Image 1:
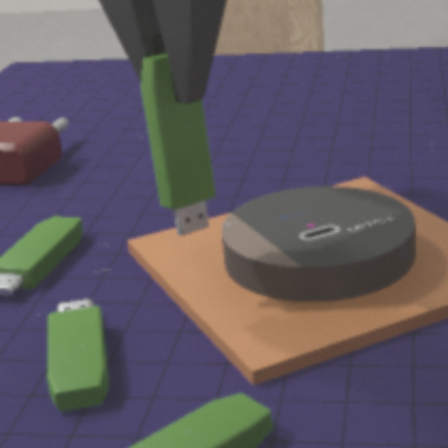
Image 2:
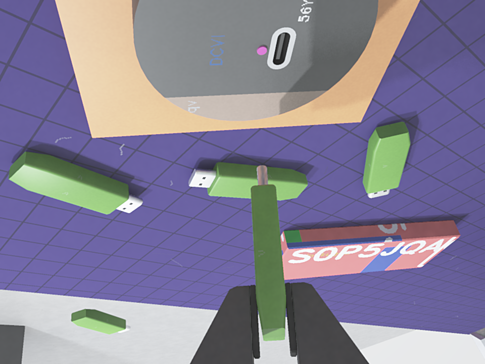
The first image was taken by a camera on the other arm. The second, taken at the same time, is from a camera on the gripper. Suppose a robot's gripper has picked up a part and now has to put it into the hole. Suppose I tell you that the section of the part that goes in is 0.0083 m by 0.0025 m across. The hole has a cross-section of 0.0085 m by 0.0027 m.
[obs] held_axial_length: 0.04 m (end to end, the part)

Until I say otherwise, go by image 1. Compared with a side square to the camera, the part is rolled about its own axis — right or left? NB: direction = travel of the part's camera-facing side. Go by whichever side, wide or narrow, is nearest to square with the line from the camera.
Right

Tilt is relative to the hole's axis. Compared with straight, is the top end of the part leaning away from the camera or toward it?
Away

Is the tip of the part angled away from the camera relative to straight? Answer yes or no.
no

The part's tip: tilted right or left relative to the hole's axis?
Right

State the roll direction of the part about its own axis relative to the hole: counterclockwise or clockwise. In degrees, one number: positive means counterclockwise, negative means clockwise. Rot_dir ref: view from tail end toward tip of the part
10.5

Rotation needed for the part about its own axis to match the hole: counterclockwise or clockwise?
Clockwise

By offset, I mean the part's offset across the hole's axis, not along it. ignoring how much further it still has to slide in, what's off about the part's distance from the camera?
it's too close

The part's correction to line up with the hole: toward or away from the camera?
Away

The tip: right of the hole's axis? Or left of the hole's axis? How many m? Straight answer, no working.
0.0298 m left

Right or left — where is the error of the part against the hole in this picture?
Left
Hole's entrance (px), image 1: (319, 232)
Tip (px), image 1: (193, 231)
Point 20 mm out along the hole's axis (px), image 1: (315, 156)
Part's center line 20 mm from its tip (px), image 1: (180, 146)
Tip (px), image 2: (262, 174)
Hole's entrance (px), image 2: (281, 49)
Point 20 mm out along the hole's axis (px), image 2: (304, 122)
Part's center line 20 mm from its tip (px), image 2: (267, 245)
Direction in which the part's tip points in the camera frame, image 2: [-0.03, -0.83, 0.56]
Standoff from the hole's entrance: 0.0089 m
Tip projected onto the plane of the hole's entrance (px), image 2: (255, 146)
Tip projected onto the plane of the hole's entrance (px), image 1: (197, 265)
